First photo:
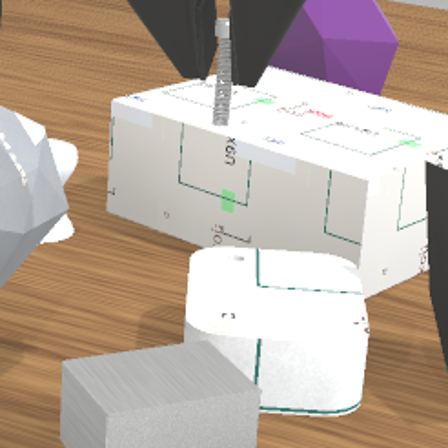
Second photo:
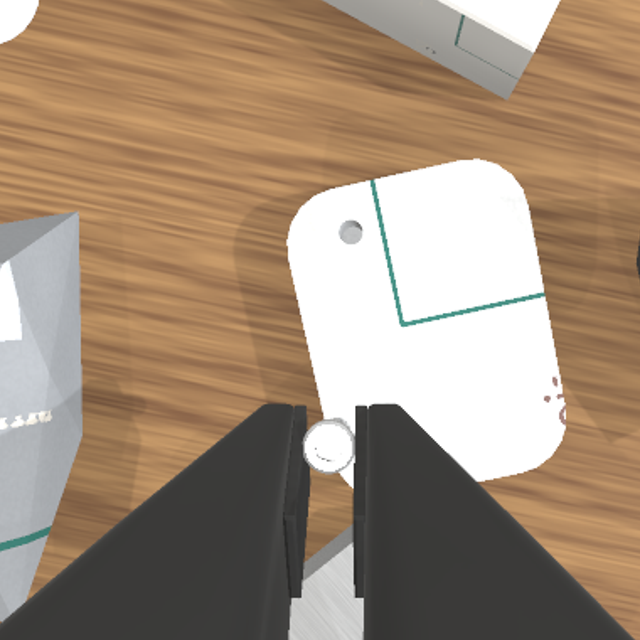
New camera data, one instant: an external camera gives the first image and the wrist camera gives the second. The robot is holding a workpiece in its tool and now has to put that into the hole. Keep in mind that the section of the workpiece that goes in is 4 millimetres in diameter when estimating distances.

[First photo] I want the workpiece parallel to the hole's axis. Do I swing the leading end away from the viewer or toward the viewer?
away

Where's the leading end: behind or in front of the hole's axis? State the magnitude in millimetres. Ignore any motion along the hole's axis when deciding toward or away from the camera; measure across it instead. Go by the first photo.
30 mm in front

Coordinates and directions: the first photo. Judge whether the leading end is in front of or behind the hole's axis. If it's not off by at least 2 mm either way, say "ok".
in front
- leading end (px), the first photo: (220, 124)
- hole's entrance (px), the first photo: (236, 258)
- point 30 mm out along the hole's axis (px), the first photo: (244, 148)
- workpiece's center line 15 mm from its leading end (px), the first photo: (225, 61)
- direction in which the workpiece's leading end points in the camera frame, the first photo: [-0.09, 0.94, 0.33]
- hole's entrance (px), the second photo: (350, 232)
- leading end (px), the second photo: (336, 431)
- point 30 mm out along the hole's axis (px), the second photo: (343, 216)
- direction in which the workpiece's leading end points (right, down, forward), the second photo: [-0.01, -0.14, 0.99]
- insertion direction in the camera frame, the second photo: [0.00, -0.17, 0.99]
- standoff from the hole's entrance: 45 mm
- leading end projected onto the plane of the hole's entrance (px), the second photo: (348, 403)
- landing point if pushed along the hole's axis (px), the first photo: (207, 301)

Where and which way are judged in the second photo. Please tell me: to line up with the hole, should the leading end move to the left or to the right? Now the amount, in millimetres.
1 mm right
